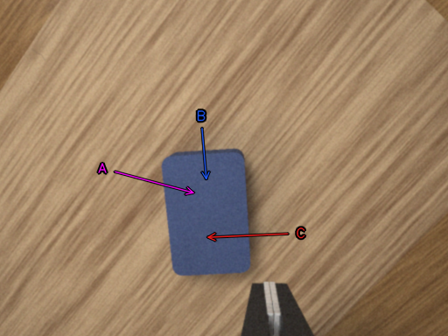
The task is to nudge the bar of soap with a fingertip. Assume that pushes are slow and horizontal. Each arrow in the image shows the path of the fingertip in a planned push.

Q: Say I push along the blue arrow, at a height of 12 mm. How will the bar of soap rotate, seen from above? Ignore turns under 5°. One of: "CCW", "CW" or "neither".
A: neither
